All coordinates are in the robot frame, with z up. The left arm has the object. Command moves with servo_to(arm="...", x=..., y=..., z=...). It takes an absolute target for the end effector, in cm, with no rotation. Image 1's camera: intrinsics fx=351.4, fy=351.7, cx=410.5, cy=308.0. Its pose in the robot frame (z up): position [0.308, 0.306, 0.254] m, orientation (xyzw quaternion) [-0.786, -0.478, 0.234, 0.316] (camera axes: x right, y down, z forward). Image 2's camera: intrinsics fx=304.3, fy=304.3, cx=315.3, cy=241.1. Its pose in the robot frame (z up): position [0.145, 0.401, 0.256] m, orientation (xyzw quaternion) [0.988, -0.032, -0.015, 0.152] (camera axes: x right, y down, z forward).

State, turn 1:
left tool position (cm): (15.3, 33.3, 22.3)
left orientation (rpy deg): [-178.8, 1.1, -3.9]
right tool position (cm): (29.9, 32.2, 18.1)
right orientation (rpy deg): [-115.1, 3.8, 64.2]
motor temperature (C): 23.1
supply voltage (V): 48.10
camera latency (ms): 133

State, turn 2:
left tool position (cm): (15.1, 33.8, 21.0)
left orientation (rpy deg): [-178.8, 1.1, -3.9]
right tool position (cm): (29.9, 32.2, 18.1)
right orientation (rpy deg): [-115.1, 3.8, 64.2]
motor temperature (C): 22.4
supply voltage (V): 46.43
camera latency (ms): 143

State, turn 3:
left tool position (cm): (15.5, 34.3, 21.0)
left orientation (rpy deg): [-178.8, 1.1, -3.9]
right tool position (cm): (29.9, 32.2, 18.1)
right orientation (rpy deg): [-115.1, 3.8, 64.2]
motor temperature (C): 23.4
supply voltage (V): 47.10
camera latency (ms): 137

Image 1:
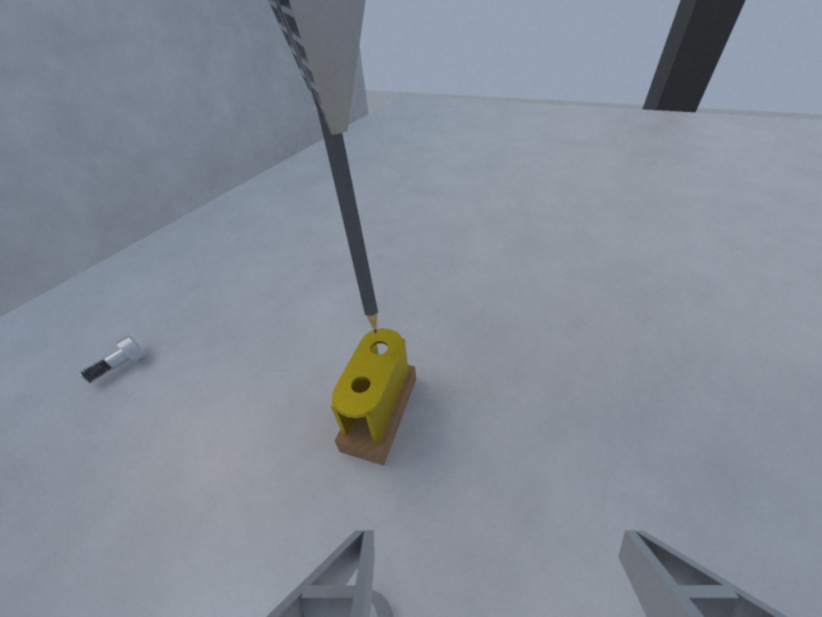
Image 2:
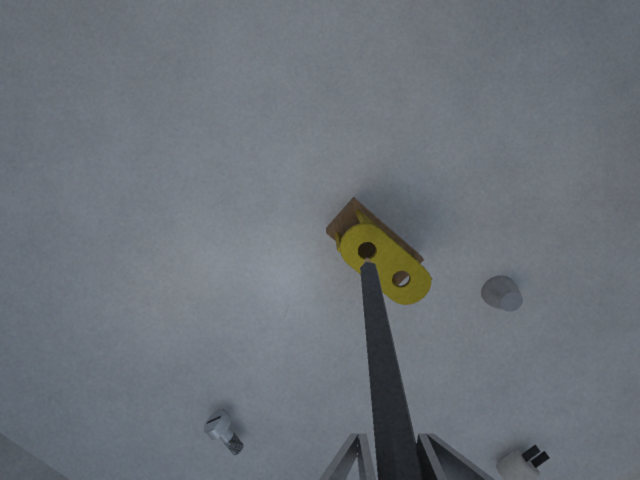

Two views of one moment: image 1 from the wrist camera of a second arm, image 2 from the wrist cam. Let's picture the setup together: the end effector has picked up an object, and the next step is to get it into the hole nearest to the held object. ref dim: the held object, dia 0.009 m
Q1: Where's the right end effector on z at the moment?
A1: 18.1 cm
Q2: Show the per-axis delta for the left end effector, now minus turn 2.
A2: (0.4, 0.5, 0.0)
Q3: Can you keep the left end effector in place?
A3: servo_to(arm="left", x=15.5, y=34.3, z=21.0)
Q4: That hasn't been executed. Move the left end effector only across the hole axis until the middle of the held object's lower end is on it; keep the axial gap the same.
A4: servo_to(arm="left", x=15.7, y=34.3, z=21.0)
